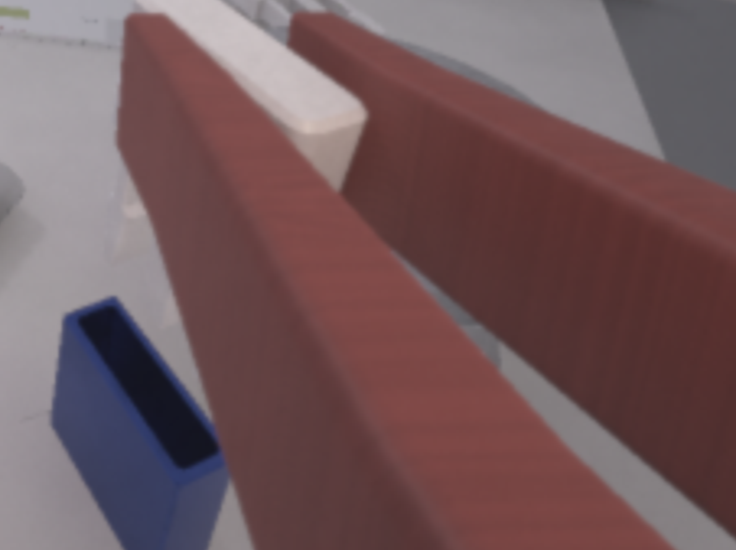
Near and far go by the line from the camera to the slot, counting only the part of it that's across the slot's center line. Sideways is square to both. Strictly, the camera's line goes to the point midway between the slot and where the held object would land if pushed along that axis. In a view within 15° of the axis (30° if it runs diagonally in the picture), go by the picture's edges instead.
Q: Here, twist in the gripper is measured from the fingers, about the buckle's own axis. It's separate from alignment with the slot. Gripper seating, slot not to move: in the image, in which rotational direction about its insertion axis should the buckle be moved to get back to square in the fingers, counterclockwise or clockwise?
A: Clockwise
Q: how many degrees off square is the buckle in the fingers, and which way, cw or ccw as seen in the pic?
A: 19° ccw
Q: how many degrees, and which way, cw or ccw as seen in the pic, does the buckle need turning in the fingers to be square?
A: 19° cw
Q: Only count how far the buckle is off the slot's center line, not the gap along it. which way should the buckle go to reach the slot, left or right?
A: left
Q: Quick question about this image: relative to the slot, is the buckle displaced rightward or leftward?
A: It's displaced rightward.
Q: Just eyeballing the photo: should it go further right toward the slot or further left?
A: It should go further left.
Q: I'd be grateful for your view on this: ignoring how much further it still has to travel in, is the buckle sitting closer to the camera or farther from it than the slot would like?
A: closer
